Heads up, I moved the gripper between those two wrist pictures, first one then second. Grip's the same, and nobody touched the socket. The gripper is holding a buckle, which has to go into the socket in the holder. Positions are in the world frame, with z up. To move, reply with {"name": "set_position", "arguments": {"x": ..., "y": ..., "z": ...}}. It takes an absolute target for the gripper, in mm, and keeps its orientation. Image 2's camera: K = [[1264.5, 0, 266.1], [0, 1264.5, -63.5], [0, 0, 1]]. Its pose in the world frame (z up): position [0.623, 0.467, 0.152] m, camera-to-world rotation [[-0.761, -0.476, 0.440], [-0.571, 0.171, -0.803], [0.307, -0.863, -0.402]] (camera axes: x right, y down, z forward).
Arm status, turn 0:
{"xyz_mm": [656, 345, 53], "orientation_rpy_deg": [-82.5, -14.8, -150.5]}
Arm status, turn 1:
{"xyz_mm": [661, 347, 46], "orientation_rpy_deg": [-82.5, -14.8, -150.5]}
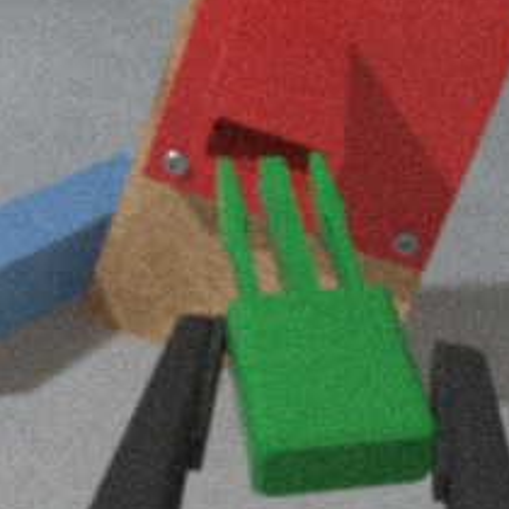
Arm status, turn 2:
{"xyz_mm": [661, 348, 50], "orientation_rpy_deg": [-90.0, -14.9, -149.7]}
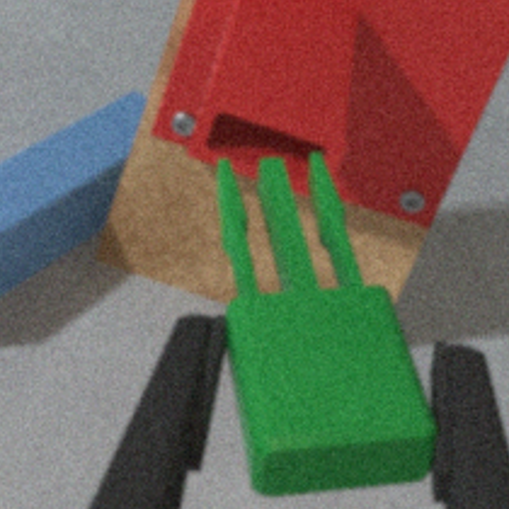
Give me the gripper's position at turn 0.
[656, 345, 53]

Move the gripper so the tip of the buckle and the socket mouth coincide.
{"name": "set_position", "arguments": {"x": 666, "y": 341, "z": 49}}

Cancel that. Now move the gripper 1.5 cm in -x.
{"name": "set_position", "arguments": {"x": 646, "y": 348, "z": 50}}
